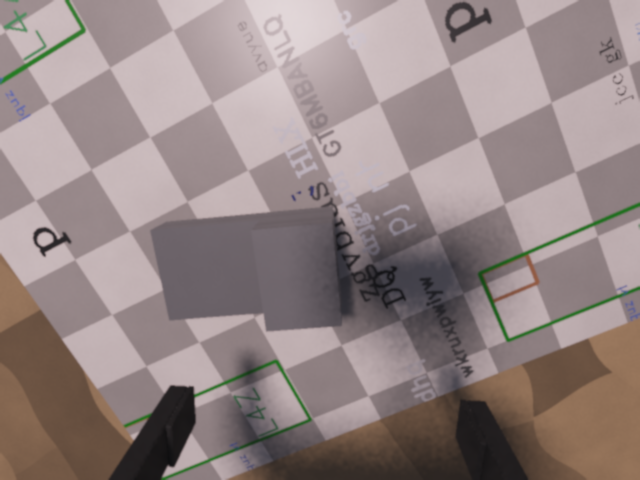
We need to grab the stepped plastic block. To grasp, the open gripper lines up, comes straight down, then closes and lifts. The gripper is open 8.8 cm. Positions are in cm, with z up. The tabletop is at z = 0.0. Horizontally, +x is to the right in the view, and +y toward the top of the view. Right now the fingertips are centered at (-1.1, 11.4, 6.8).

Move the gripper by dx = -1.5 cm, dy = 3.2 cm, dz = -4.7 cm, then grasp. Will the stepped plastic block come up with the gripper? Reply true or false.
true
